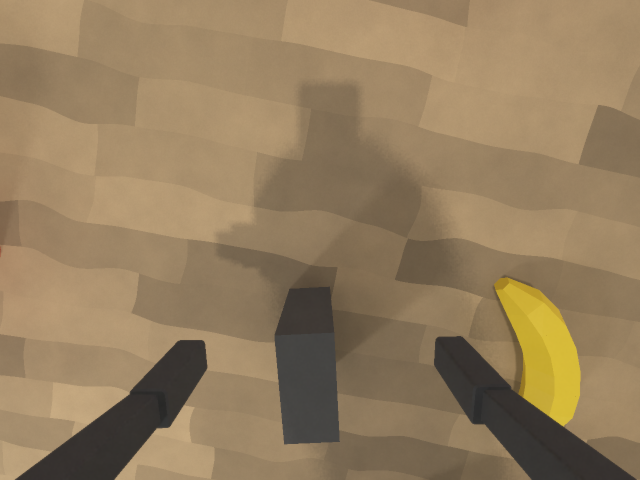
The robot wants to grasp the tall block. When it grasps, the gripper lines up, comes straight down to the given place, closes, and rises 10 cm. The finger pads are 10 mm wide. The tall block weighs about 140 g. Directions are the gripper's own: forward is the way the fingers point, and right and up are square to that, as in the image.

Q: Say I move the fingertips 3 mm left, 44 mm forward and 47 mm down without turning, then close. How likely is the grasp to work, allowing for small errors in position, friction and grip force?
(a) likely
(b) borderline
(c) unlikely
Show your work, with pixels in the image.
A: Open fingertips: (239, 385) and (392, 383)
Their height above the table: 65 mm
Way in: clear.
The fingers overlap it by 6 mm from their tips.
Width at the pads: 31 mm
Once gripped, the pads press on it head-on.
Weight: about 140 g
Center of mass: (310, 353), 1 mm horizontally from the middle of where it's gripped
The pads can hold that.
Answer: a

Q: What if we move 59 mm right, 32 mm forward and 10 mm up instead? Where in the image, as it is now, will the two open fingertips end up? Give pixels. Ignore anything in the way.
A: (351, 296) and (529, 293)

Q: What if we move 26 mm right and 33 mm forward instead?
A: (285, 315) and (460, 313)

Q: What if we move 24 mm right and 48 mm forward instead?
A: (284, 303) and (442, 301)
